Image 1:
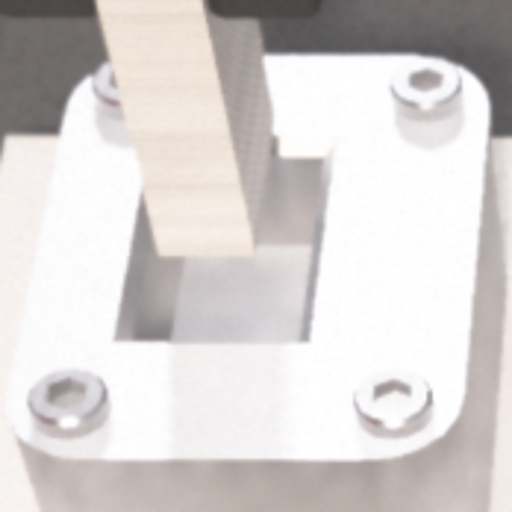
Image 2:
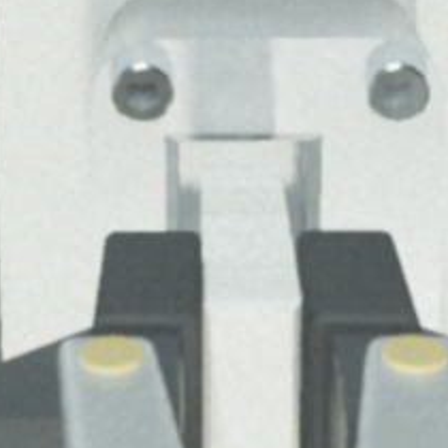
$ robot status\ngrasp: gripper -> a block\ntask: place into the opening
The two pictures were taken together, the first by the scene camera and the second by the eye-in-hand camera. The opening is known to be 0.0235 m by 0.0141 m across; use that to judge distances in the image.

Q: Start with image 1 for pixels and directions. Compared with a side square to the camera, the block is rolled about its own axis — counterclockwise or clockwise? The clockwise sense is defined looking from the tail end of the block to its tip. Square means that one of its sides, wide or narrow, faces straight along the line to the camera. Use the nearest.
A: Clockwise
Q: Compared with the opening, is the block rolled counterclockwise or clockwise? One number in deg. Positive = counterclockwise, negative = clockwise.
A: 0
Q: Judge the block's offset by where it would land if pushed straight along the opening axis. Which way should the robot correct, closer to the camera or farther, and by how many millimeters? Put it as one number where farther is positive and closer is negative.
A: -2.5 mm
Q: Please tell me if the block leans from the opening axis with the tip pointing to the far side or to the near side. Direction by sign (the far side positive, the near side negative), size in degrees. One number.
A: 0
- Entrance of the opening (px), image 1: [228, 235]
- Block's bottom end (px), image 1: [219, 190]
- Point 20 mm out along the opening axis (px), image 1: [188, 53]
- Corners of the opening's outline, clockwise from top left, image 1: [163, 143], [321, 144], [296, 332], [129, 332]
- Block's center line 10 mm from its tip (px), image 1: [200, 100]
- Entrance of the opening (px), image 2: [242, 247]
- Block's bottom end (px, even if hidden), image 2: [239, 238]
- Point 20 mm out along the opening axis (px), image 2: [249, 335]
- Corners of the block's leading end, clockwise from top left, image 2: [207, 166], [272, 166], [270, 308], [207, 308]
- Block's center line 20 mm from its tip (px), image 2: [246, 327]
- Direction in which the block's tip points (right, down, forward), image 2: [-0.01, -0.24, 0.97]
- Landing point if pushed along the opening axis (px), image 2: [238, 226]
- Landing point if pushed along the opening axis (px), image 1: [225, 216]
